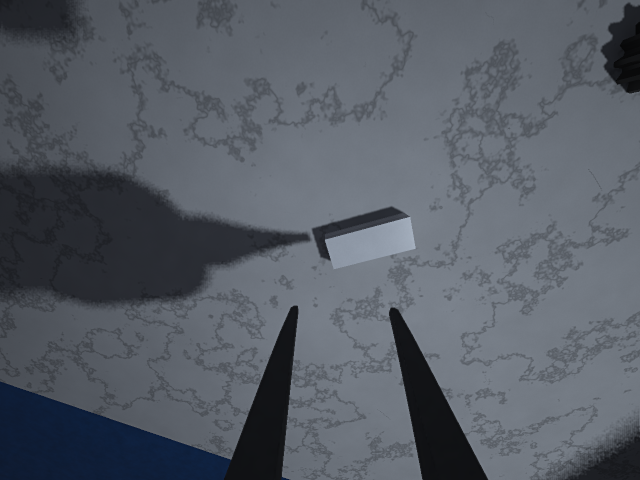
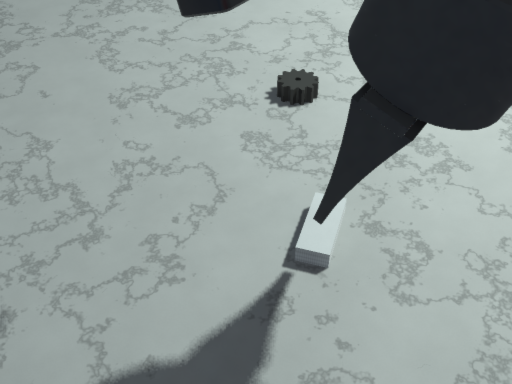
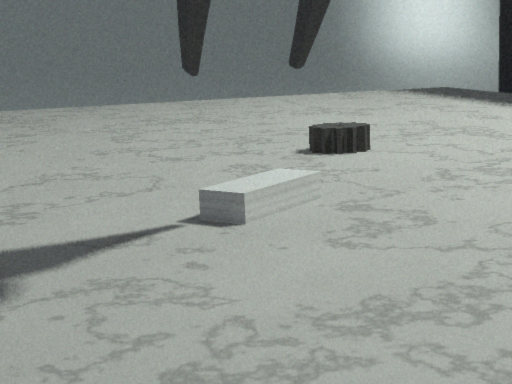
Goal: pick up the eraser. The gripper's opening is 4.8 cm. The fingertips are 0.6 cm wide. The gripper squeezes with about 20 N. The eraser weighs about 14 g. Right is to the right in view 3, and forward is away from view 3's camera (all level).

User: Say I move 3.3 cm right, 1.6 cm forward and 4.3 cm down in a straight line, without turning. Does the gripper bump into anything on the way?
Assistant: No
